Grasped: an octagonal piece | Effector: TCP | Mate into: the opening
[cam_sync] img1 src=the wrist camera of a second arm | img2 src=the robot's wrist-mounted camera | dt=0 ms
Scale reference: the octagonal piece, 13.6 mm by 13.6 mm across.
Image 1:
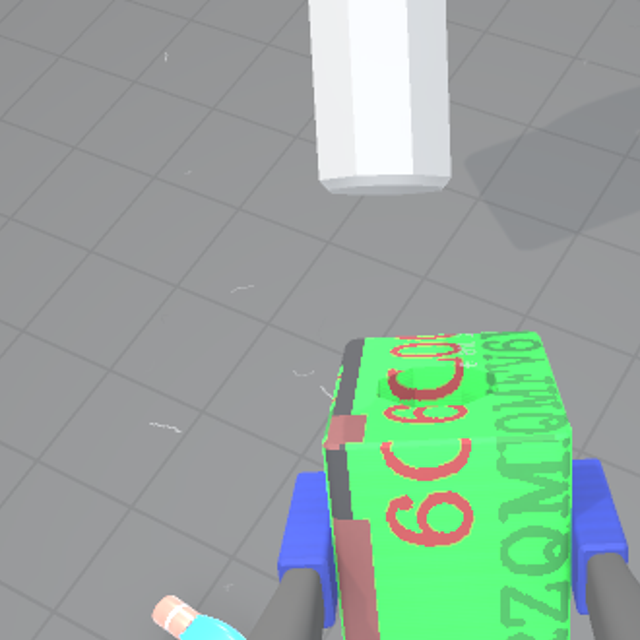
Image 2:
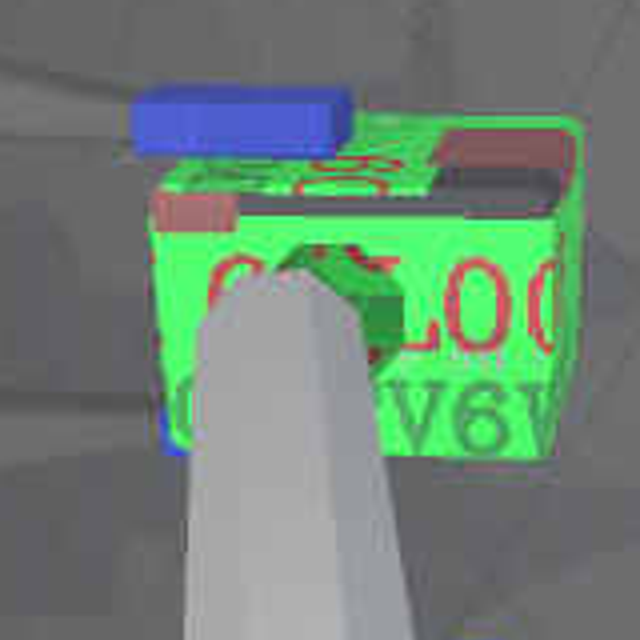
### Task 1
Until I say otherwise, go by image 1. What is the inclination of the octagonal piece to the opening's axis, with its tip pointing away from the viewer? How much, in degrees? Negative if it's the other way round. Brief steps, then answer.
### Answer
If it were straight, the octagonal piece would be seen about 81° from end-on
It's seen about 95° from end-on
Its tail end leans 95 - 81 = 14° away from the viewer, so its tip points toward the viewer
Answer: -14
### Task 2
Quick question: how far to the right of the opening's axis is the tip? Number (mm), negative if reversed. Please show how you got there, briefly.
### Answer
Tip at (386,190), opening at (437,385)
Gap along the axis ≈ 22.0 mm
Pushed straight in, it lands at (399,386)
Its miss has a component of 37.7 px to the left
Scale that way ≈ 8.63 px/mm
Offset = 37.7 / 8.63 = 4.4 mm
Answer: -4.4
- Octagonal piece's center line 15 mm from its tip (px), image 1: (379,38)
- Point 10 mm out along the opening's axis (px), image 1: (432,300)
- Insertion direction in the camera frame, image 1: [0.04, 0.89, 0.45]
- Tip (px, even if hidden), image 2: (280,347)
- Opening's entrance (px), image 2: (331,317)
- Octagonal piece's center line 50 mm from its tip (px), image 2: (297,607)
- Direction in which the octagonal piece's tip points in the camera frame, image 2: [-0.07, -0.51, 0.85]
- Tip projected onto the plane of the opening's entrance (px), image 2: (331,271)
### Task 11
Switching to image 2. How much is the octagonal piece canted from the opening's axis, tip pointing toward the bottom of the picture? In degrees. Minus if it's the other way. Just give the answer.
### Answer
0
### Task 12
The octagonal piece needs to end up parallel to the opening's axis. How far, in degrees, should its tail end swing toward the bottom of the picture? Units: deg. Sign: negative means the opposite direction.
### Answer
0
